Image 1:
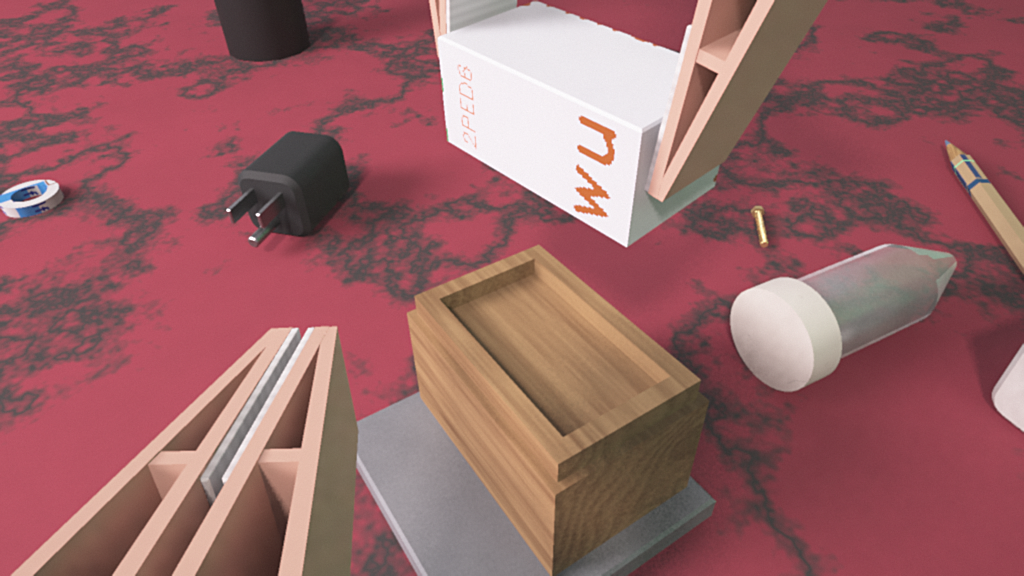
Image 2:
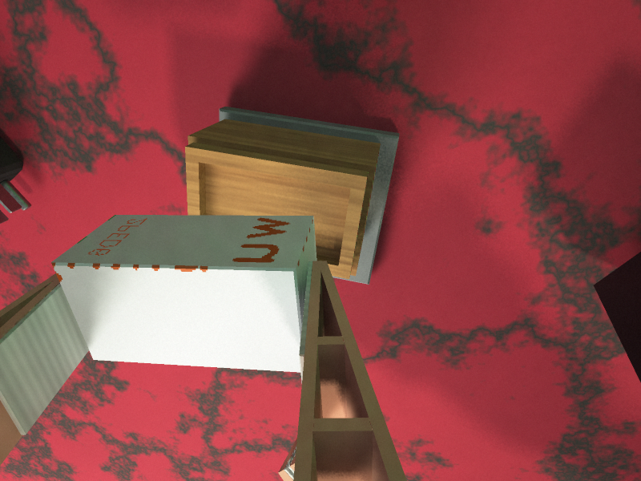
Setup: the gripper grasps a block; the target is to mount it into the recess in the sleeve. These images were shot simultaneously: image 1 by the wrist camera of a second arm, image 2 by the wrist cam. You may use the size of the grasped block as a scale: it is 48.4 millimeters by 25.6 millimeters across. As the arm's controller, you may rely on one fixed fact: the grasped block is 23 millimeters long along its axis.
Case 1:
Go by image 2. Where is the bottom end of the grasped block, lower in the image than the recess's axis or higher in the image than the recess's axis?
higher
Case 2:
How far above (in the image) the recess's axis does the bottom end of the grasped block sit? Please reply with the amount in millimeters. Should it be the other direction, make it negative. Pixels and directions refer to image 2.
5.9
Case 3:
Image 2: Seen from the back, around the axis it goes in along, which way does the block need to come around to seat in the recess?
Clockwise
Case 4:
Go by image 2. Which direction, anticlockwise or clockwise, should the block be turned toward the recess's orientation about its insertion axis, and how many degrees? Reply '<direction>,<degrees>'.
clockwise,9
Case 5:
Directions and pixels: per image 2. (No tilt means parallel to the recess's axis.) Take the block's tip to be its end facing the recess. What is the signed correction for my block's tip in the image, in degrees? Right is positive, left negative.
3°
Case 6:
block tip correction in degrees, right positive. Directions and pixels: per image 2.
3
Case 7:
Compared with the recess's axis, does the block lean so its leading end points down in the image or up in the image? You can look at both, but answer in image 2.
up
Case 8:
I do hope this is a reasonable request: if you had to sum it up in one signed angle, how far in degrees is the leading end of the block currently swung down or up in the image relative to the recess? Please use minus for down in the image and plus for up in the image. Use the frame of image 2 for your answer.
+2°
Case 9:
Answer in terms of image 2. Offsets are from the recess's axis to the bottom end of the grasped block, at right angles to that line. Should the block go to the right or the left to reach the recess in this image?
The left
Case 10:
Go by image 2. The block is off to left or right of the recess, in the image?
Right
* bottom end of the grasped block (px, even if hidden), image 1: [574, 164]
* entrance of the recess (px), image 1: [546, 334]
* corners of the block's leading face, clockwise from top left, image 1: [450, 142], [535, 102], [711, 188], [626, 246]
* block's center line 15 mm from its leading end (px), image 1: [577, 94]
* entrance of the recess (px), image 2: [270, 215]
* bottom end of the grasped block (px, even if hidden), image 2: [220, 261]
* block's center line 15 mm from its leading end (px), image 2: [197, 297]
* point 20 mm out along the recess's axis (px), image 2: [251, 240]
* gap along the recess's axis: 43.7 mm
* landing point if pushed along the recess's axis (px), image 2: [271, 199]
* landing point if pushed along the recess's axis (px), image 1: [566, 325]
